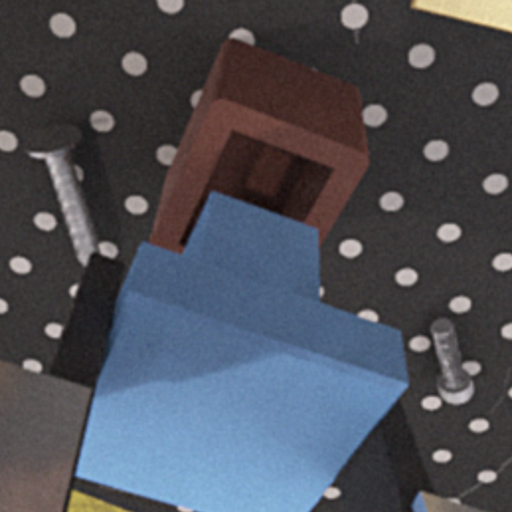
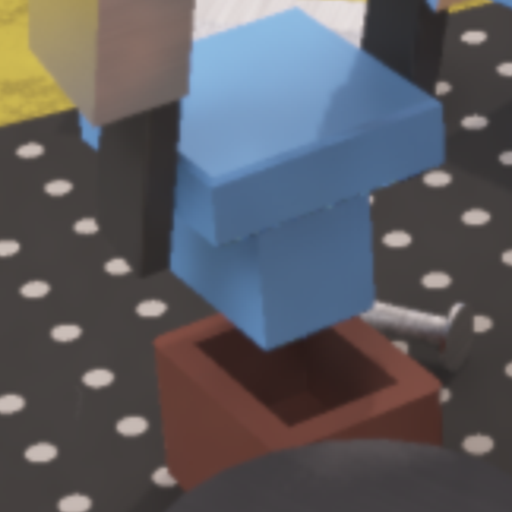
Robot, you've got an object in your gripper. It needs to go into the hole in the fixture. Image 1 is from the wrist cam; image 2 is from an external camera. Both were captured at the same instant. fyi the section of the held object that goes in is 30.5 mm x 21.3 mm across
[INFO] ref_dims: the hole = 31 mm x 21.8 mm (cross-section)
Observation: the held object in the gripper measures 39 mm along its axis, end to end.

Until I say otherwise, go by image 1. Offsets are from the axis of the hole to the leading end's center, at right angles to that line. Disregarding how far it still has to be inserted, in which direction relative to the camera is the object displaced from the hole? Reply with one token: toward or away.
away
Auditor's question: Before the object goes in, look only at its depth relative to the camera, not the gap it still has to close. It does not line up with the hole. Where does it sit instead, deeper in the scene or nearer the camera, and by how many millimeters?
Deeper in the scene, 6.3 mm
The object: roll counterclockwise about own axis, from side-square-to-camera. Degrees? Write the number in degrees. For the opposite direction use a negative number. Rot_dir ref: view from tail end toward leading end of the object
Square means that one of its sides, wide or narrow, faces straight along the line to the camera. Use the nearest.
-17.1
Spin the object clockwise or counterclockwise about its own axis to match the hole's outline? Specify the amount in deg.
0.2 deg clockwise
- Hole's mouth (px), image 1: [253, 207]
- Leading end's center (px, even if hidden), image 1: [236, 263]
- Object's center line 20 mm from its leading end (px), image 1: [228, 339]
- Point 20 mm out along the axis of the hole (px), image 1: [247, 274]
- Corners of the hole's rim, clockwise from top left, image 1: [231, 129], [335, 168], [272, 277], [177, 244]
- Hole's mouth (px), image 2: [295, 362]
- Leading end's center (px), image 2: [272, 294]
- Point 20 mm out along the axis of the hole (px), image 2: [288, 262]
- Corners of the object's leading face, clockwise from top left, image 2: [181, 277], [275, 242], [365, 312], [268, 350]
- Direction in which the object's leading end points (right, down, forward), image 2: [0.03, 0.81, 0.58]
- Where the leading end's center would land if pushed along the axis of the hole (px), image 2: [276, 344]
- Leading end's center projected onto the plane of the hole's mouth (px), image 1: [239, 231]
